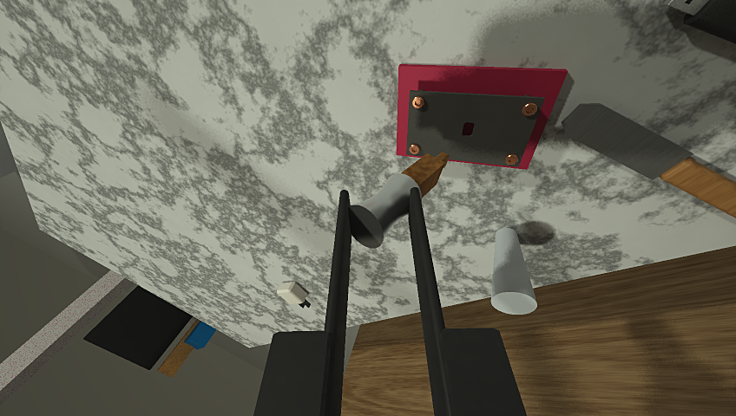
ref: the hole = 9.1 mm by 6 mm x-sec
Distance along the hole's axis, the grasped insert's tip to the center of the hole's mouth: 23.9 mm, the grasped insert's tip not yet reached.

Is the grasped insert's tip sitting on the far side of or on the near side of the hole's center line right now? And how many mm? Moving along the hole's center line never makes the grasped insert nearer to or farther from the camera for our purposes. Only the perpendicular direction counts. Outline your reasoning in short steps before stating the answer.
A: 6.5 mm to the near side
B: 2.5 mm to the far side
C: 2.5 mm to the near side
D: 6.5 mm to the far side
Tip at x=443, y=159, hole at x=468, y=129
Gap along the axis ≈ 23.9 mm
Pushed straight in, it lands at x=446, y=139
Its miss has a component of 10.0 px to the far side
Scale that way ≈ 1.55 px/mm
Offset = 10.0 / 1.55 = 6.5 mm
Final answer: D

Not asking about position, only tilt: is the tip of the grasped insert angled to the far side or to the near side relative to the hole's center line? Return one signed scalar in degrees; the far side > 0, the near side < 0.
+6

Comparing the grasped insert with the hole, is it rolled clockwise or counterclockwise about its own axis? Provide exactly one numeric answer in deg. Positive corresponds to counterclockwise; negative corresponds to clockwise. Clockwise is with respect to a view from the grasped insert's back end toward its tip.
-10

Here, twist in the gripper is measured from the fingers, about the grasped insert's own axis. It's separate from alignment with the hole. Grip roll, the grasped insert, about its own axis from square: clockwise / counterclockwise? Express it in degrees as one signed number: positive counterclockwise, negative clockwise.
-14

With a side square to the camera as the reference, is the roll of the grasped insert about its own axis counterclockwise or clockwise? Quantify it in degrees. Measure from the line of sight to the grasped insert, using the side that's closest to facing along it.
25° counterclockwise

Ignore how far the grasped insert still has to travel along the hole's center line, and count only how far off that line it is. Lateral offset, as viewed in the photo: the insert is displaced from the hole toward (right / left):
Left

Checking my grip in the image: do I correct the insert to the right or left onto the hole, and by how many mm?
Right, 11.7 mm

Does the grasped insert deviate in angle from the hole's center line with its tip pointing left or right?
Right

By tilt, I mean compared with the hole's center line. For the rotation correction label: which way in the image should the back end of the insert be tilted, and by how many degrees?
Right, 21°

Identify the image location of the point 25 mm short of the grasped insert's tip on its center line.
x=421, y=178

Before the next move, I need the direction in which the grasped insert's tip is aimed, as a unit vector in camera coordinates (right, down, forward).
[0.61, -0.49, 0.62]

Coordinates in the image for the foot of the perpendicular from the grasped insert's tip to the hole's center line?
x=467, y=150

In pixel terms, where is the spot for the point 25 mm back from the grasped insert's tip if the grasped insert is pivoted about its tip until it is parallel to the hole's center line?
x=438, y=186
